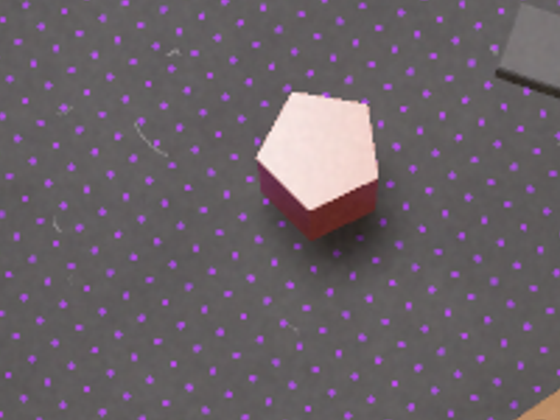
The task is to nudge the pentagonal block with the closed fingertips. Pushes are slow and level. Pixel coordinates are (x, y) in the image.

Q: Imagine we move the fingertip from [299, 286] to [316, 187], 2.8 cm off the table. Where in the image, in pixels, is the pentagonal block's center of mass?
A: [321, 165]

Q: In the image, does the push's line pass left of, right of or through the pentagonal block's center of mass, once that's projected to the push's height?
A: Through it

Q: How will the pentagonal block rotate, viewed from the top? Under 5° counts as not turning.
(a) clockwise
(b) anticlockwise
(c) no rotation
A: c
